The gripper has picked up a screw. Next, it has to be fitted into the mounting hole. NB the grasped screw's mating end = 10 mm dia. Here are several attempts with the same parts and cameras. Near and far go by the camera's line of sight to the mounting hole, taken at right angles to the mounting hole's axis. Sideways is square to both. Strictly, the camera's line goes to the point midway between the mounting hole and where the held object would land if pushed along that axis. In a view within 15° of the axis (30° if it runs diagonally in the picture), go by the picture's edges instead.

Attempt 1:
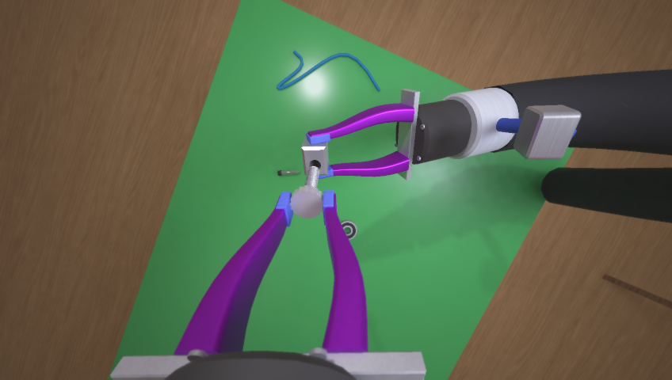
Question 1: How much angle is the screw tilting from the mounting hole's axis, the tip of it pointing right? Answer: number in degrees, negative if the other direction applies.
0
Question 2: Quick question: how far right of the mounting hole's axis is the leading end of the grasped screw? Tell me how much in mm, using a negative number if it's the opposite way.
0.0
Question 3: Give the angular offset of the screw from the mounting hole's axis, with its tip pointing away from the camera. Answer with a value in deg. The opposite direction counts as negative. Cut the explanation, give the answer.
0
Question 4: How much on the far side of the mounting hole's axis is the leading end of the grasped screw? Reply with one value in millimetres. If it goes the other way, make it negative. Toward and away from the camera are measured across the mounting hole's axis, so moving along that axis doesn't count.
0.0
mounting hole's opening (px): (314, 165)
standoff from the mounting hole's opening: 11.5 mm

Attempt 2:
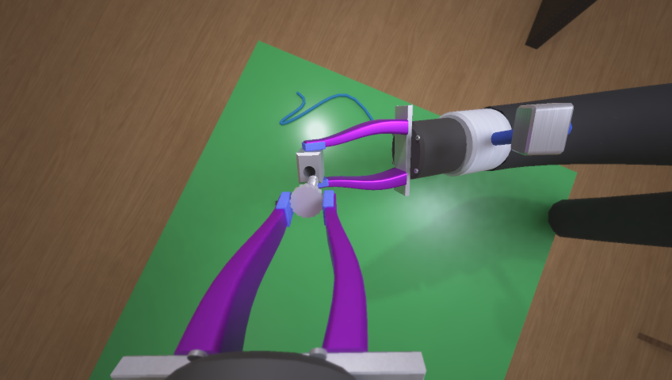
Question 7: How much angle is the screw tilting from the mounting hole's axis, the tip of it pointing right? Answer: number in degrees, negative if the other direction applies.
-2
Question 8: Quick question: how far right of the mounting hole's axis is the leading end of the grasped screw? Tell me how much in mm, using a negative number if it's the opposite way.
6.2
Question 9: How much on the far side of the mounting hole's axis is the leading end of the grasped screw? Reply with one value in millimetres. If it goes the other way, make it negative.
5.0
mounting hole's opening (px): (309, 172)
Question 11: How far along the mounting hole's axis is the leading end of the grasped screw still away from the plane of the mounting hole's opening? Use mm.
Unclear at this size: about 0 to 8 mm. A closer look would settle it.

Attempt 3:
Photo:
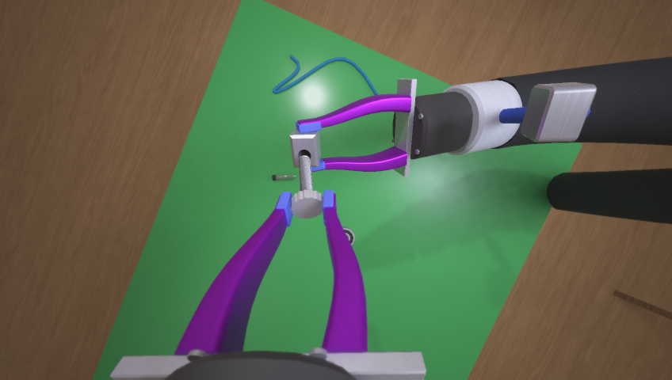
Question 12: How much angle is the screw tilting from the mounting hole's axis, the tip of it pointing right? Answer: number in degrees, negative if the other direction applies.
-16
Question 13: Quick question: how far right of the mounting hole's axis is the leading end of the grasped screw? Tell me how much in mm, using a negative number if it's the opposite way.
1.1
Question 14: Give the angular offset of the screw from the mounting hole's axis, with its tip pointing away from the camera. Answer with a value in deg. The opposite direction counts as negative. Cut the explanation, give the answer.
-15
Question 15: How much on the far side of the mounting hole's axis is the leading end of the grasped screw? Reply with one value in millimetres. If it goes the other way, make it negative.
2.2
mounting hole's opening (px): (304, 155)
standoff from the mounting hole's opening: 2.9 mm

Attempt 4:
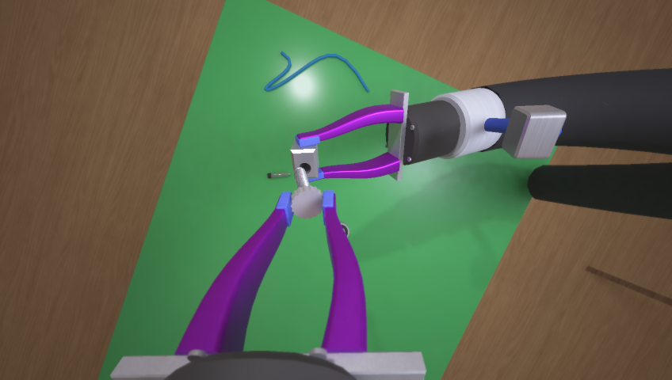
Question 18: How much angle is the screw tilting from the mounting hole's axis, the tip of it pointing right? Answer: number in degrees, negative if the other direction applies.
-11
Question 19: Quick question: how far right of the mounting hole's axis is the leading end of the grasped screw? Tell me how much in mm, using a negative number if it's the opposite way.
-3.7
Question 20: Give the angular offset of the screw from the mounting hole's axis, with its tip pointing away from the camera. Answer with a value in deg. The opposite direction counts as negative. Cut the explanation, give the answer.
4
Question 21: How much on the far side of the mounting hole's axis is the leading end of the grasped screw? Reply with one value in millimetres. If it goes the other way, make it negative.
1.0
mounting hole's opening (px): (304, 168)
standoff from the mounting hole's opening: 7.3 mm

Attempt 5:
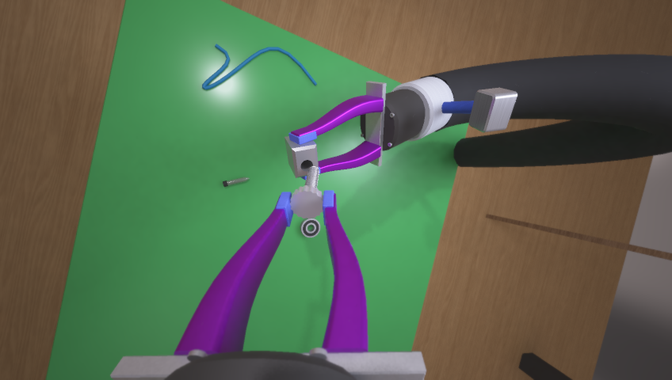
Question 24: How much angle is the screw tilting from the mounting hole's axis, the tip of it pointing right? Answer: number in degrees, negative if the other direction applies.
22
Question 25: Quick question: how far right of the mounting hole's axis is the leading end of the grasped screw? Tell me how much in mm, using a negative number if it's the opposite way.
4.7
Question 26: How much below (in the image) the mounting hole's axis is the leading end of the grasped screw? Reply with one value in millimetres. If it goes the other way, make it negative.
3.6
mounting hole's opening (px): (306, 165)
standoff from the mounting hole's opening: 5.3 mm

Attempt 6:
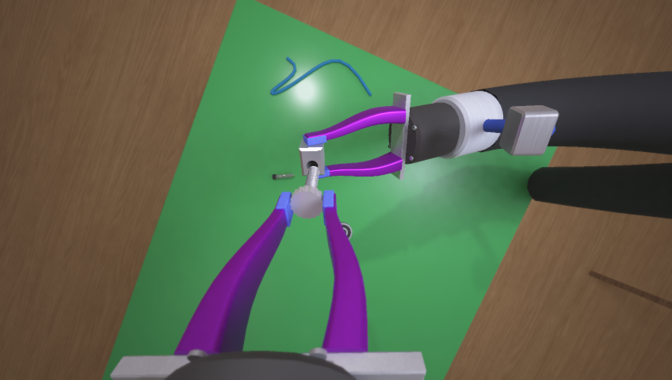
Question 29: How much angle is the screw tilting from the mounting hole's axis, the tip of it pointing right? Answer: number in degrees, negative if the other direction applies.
2
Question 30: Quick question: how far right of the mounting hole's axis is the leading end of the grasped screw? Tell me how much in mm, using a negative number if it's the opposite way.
2.0
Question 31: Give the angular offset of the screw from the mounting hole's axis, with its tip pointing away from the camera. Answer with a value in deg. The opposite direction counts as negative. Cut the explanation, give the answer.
-2
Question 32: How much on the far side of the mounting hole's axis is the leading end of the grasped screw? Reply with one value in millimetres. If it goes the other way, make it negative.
-3.3
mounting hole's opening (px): (312, 166)
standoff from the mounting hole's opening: 17.7 mm

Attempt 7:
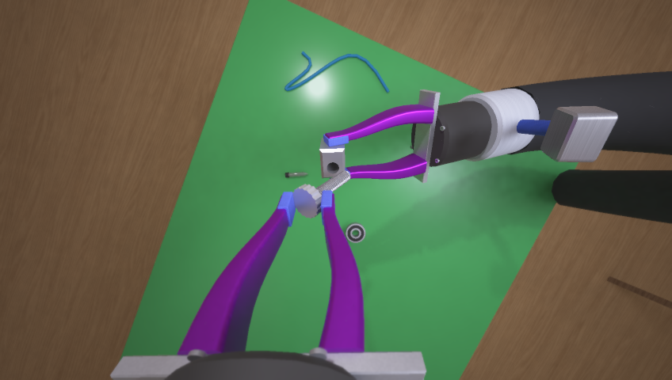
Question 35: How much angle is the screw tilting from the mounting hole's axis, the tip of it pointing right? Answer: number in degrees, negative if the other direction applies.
34
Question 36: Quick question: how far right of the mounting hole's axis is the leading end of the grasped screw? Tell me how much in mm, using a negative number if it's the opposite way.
11.5
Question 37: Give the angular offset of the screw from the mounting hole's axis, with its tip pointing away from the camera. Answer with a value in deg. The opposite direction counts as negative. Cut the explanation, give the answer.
1
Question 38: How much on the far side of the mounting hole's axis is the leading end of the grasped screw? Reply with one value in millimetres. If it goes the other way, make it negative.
1.2
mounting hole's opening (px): (332, 168)
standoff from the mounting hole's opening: 12.8 mm

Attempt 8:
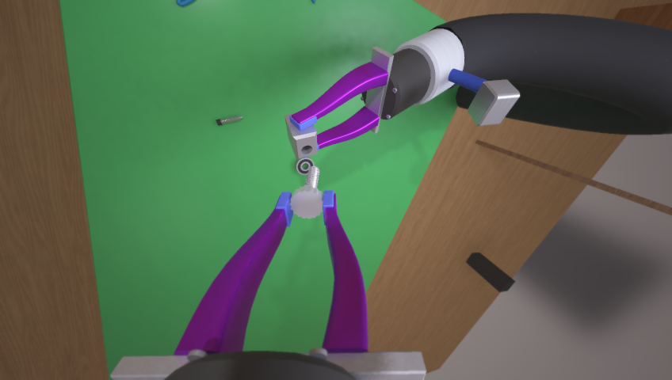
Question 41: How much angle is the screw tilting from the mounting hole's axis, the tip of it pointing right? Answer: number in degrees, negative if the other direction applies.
14
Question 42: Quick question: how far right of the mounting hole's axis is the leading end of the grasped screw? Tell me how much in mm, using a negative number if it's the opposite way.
-1.4
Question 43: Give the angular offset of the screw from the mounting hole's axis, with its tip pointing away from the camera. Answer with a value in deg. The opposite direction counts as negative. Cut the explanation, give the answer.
29
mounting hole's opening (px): (306, 149)
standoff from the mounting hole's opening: 26.9 mm
